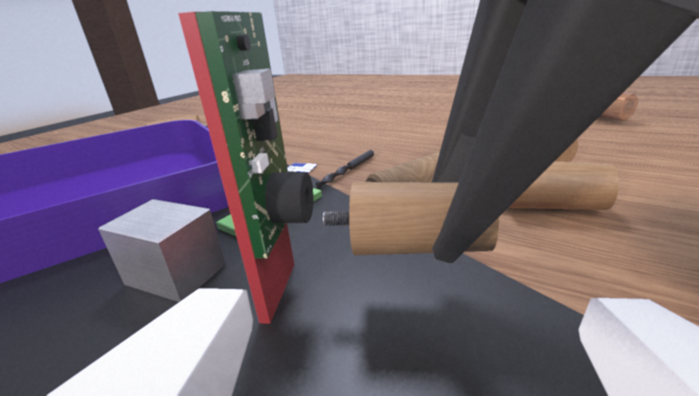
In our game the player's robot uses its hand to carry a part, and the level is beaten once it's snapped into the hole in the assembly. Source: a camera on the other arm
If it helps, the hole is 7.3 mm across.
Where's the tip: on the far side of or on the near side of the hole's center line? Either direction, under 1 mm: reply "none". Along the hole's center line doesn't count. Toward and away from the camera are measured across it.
Far side
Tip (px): (324, 218)
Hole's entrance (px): (307, 197)
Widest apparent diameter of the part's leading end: 14 px
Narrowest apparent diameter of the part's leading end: 3 px
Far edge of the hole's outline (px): (310, 197)
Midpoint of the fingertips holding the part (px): (437, 231)
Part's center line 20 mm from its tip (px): (373, 218)
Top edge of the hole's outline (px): (307, 188)
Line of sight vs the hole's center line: 75 deg

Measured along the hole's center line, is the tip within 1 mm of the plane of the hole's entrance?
No
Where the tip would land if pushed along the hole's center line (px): (311, 218)
